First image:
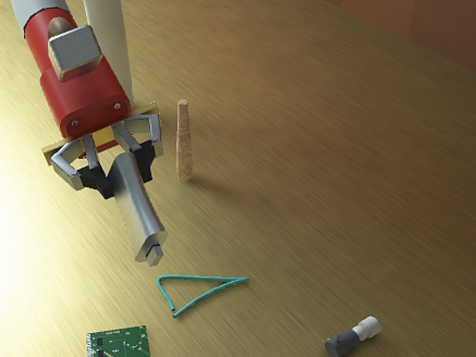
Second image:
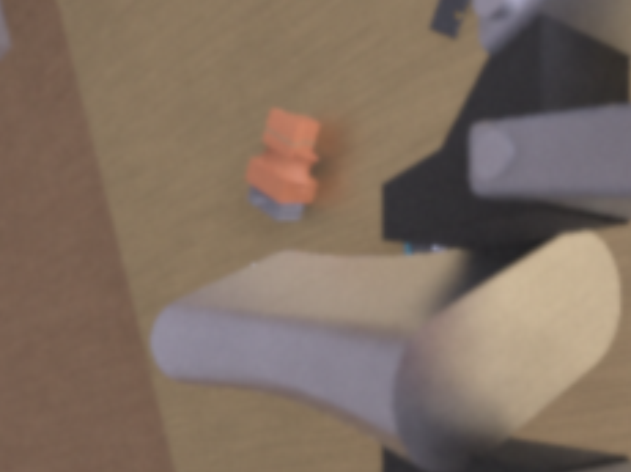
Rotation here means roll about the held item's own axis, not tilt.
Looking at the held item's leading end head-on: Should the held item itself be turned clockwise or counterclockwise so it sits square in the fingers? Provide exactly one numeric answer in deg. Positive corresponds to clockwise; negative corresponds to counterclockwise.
-27
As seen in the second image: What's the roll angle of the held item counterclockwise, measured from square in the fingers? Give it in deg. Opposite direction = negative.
27
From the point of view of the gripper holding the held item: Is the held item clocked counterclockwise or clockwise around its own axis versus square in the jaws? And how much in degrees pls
Counterclockwise, 27°
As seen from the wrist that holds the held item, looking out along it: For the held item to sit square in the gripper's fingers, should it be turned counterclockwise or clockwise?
Clockwise
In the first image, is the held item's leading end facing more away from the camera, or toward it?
Toward
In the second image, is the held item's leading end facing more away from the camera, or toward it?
Away
